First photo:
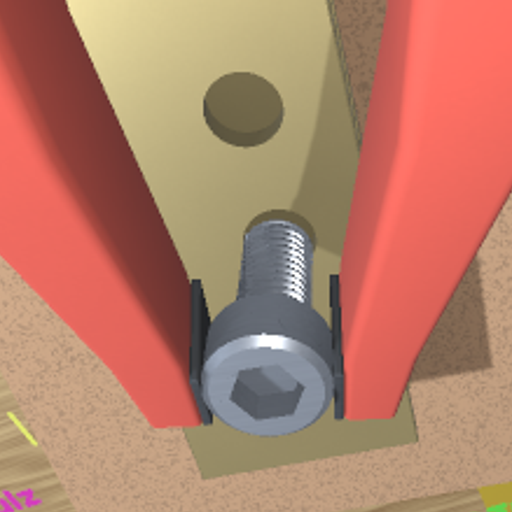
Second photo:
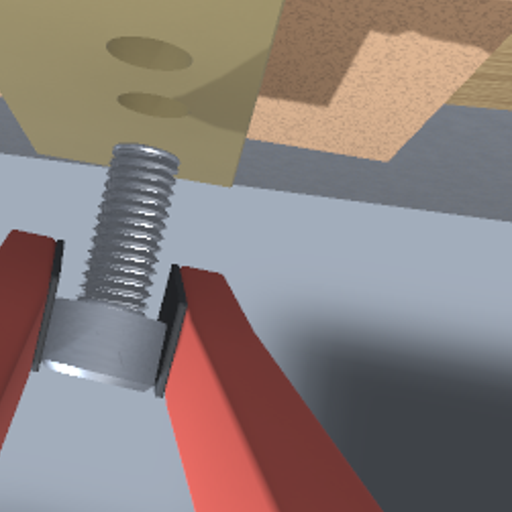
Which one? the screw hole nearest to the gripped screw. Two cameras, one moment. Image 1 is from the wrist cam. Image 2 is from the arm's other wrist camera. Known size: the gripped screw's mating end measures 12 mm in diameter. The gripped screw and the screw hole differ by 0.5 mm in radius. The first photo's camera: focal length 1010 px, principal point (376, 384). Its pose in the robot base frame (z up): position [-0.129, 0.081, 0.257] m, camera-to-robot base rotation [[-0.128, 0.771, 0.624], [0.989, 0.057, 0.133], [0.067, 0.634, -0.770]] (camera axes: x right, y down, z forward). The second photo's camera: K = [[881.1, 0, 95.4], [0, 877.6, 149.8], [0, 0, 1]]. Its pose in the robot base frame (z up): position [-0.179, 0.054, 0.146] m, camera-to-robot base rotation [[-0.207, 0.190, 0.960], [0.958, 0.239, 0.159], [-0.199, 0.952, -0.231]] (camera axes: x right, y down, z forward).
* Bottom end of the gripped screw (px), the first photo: (278, 248)
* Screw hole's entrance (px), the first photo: (279, 241)
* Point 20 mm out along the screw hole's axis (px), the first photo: (279, 305)
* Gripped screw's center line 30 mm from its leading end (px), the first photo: (269, 358)
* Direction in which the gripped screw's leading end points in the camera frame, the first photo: [-0.03, -0.64, 0.77]
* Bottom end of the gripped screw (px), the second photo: (147, 153)
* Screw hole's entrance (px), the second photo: (153, 105)
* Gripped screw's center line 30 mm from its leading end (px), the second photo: (106, 330)
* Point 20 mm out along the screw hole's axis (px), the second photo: (131, 215)
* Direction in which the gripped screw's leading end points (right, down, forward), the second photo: [0.23, -0.94, 0.23]
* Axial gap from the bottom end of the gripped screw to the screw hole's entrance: 9.9 mm
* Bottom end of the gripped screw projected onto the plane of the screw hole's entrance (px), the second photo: (157, 98)
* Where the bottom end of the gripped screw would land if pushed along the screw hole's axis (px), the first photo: (278, 218)
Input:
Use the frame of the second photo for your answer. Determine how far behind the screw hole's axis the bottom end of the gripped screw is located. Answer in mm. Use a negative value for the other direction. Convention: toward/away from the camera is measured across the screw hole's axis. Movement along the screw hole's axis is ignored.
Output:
-4.6
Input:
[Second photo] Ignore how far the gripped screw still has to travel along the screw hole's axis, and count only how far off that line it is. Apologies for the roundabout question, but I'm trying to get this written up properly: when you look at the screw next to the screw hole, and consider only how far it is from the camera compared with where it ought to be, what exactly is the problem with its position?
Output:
It's too close to the camera
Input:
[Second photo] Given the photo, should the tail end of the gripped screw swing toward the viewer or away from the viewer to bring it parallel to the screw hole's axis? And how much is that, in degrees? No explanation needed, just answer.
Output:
0 degrees
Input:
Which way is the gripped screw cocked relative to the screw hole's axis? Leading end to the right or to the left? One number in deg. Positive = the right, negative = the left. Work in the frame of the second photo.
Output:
2
